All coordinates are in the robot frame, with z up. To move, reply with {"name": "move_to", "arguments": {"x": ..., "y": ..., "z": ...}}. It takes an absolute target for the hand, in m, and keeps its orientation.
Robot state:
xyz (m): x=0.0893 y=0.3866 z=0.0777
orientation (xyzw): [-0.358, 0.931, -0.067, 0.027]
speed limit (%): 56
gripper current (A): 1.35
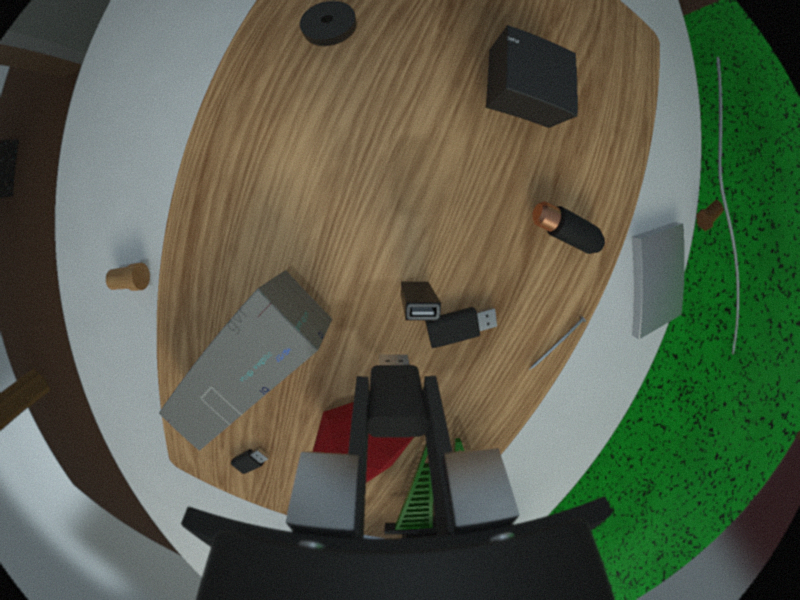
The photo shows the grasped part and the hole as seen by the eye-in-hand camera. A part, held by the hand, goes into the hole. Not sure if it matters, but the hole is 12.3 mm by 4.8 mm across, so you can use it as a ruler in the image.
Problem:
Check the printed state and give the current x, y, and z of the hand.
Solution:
x=0.0893 y=0.3866 z=0.0777
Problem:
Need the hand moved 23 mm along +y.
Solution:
{"name": "move_to", "arguments": {"x": 0.0893, "y": 0.4096, "z": 0.0777}}
